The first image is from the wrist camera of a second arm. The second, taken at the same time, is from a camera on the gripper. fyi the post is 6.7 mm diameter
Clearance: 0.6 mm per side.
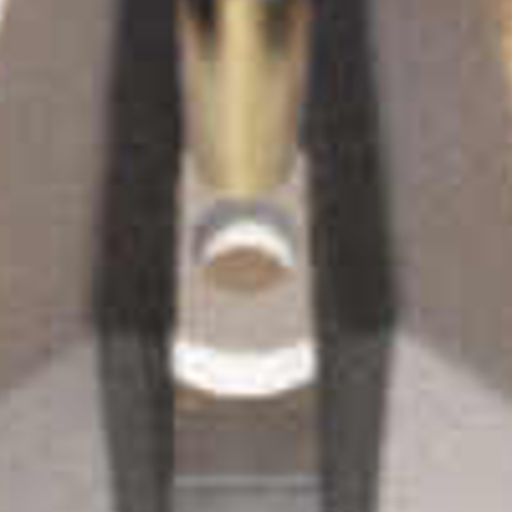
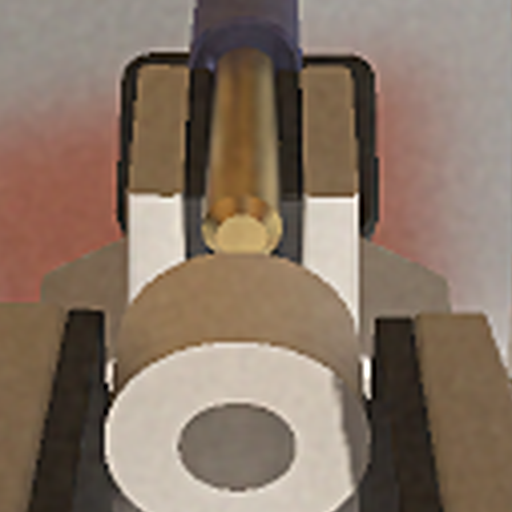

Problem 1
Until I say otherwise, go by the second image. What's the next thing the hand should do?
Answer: It's lined up and straight, so guide it straight on.
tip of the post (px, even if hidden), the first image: (243, 160)
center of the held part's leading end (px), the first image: (245, 244)
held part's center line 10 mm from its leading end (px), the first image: (244, 285)
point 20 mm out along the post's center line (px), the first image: (244, 266)
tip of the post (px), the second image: (241, 237)
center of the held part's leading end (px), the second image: (238, 350)
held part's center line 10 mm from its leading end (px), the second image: (237, 438)
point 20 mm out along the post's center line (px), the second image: (238, 390)
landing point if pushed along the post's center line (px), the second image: (240, 236)
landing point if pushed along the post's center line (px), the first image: (245, 160)
